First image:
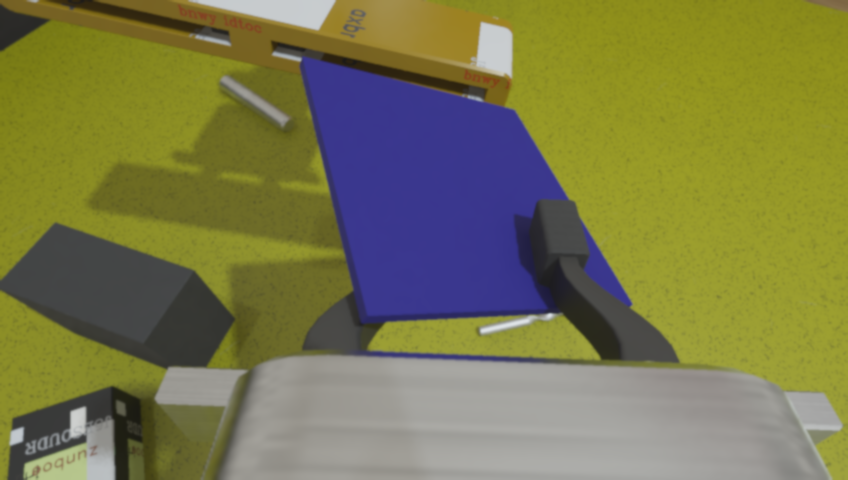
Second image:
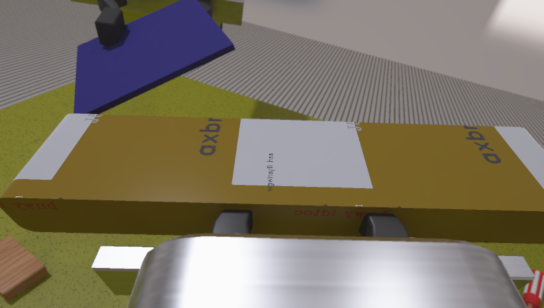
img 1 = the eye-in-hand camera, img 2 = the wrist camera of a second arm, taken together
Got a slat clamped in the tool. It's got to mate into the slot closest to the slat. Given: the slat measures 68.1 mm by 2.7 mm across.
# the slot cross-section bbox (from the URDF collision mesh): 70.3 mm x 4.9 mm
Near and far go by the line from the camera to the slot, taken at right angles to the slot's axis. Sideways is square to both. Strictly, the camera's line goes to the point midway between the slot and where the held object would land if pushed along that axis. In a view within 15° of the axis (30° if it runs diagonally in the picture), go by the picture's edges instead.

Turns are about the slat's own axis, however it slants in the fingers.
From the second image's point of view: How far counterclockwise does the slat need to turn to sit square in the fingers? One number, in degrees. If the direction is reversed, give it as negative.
-26
